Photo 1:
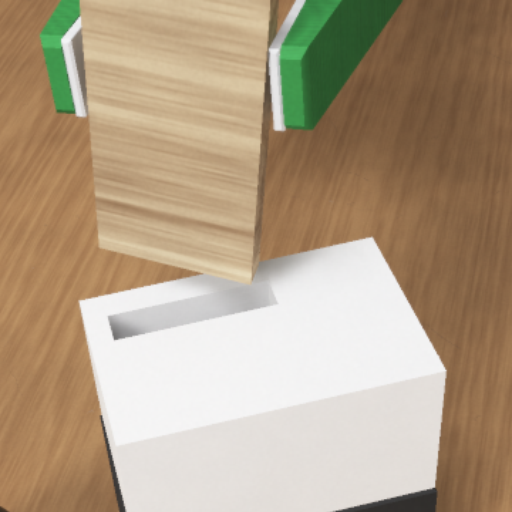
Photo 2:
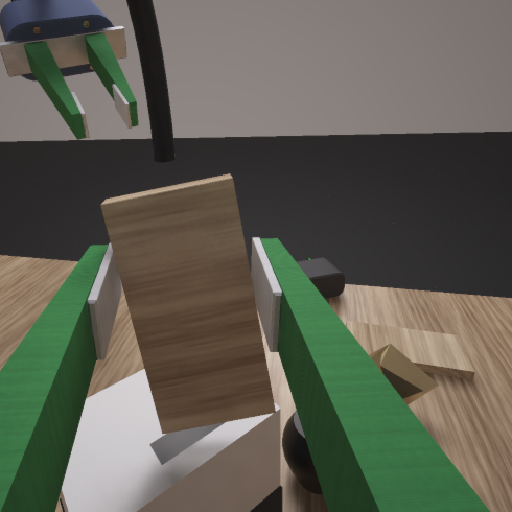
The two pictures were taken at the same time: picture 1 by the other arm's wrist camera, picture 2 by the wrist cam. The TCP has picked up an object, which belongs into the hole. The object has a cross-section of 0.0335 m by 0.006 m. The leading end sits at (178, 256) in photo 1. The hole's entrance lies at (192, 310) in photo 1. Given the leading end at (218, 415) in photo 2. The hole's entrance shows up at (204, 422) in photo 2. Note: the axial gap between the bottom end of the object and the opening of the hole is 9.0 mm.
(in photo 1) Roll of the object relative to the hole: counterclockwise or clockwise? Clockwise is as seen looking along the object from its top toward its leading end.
clockwise
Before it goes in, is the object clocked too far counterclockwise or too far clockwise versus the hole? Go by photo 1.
clockwise
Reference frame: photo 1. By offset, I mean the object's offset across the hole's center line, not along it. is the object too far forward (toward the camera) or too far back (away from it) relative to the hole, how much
too far back, 7 mm
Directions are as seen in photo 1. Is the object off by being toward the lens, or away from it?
Away from the lens, 7 mm.
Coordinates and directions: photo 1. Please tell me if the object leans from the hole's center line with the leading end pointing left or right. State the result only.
left
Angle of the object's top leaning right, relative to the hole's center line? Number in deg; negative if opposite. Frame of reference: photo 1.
4
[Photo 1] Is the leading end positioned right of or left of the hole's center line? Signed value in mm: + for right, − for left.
-2
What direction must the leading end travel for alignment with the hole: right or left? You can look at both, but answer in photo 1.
right
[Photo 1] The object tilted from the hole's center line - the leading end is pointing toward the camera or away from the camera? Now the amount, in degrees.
8 deg away
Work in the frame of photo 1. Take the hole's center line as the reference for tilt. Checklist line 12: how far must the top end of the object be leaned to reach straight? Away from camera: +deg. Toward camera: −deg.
8°
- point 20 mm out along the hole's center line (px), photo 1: (184, 235)
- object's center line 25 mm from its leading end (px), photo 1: (178, 168)
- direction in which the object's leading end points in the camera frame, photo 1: [0.01, 0.59, 0.81]
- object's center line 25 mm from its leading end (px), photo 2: (201, 342)
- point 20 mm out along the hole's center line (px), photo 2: (200, 372)
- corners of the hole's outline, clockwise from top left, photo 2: (149, 444), (239, 387), (255, 402), (162, 465)
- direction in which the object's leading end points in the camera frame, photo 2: [0.20, 0.95, 0.23]
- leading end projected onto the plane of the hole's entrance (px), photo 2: (219, 438)
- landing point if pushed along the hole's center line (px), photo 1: (182, 289)
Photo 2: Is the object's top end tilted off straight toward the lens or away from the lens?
Away from the lens, 6 degrees.
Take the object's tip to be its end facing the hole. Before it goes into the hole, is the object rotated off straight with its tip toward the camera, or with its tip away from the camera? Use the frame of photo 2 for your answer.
It's rotated with its tip toward the camera.
